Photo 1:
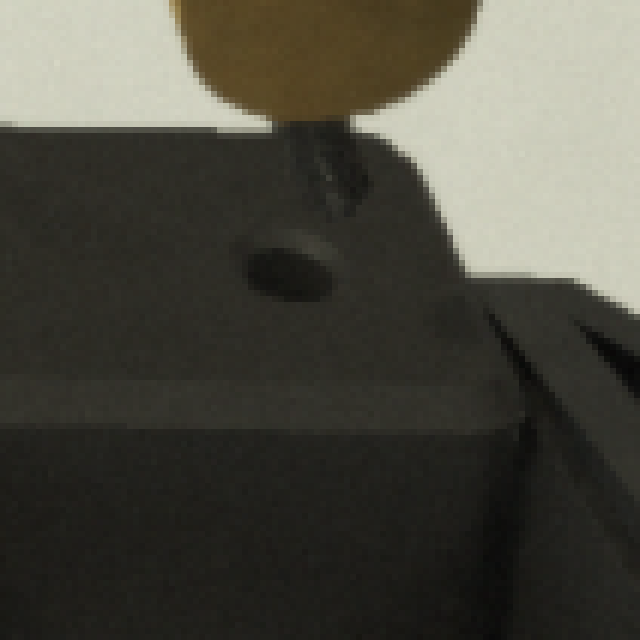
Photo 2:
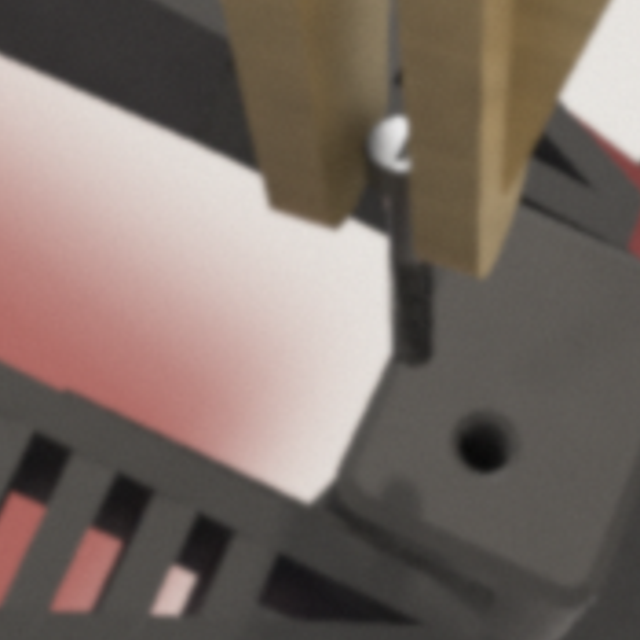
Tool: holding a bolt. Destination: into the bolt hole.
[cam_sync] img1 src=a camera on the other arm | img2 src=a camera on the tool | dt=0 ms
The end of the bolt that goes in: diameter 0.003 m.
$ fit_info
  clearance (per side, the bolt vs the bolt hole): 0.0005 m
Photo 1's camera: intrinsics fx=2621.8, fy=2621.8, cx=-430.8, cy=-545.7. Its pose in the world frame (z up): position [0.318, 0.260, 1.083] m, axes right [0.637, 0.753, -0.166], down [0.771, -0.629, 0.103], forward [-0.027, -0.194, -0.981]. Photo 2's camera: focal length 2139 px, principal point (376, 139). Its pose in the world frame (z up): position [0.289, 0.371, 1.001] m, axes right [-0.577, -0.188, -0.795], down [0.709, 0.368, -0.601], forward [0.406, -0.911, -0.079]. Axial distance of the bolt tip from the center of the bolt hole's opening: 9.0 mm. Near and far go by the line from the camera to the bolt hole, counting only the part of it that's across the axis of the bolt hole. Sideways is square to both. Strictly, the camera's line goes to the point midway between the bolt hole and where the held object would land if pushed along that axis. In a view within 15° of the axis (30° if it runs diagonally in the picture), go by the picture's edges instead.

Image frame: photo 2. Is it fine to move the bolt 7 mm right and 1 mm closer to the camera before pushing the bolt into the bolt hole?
Not yet. Swing the bolt's tail end 16° right and 22° closer to the camera, pivoting on its tip. Then make that move, and push it straight in.
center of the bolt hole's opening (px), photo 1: (289, 264)
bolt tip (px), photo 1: (334, 189)
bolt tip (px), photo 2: (412, 354)
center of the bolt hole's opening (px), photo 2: (485, 444)
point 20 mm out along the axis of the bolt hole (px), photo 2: (533, 353)
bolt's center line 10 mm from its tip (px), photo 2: (410, 243)
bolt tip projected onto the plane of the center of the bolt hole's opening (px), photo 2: (397, 394)
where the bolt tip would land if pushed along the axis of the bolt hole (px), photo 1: (314, 375)
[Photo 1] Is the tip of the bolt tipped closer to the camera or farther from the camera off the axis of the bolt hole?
farther
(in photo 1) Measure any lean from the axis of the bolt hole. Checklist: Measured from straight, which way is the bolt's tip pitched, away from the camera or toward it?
The tip is pitched 23° away from the camera.
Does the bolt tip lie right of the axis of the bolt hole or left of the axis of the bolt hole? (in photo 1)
right
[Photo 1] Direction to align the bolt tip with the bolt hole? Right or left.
left
